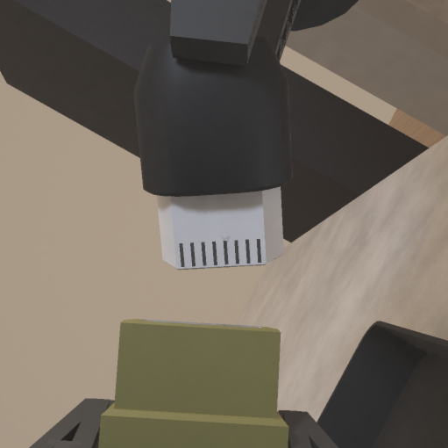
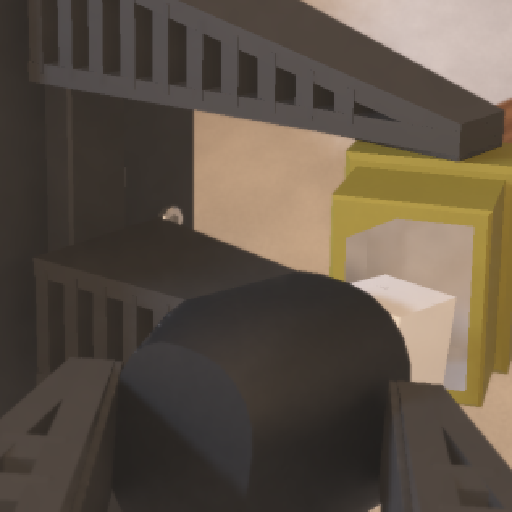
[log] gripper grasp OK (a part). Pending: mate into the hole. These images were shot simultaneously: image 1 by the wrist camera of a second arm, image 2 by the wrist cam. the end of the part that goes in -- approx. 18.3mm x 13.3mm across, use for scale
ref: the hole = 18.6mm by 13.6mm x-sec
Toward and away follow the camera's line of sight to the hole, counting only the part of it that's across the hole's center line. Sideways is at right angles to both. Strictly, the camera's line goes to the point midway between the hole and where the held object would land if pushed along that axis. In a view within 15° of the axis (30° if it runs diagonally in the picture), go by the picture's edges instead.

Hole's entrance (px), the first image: [201, 323]
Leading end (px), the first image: [223, 255]
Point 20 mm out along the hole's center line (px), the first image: [209, 192]
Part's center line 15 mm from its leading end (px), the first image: [216, 157]
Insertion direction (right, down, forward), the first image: [-0.06, 0.99, -0.11]
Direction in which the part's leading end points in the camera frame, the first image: [0.07, 0.97, 0.23]
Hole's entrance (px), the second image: [406, 302]
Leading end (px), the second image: [385, 366]
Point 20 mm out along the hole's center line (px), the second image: [364, 381]
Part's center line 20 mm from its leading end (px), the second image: [263, 416]
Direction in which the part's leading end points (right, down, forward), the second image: [0.59, -0.02, 0.81]
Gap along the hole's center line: 10.4 mm
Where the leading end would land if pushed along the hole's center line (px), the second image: [405, 326]
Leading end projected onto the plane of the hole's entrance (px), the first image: [219, 324]

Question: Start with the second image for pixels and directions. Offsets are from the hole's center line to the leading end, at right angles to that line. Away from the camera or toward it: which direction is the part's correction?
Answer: Toward the camera.

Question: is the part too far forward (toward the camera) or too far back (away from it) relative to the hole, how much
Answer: too far back, 2.5 mm

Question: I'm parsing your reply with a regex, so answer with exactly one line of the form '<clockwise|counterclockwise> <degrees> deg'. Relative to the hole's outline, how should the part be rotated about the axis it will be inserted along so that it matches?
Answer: counterclockwise 4 deg

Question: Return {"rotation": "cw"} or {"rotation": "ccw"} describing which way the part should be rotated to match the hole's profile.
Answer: {"rotation": "ccw"}

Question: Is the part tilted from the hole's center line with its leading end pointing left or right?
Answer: Right

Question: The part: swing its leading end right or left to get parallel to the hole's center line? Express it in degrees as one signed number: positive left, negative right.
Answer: 22

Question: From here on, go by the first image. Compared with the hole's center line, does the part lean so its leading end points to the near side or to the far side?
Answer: Far side

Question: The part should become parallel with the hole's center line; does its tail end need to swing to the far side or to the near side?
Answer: Far side
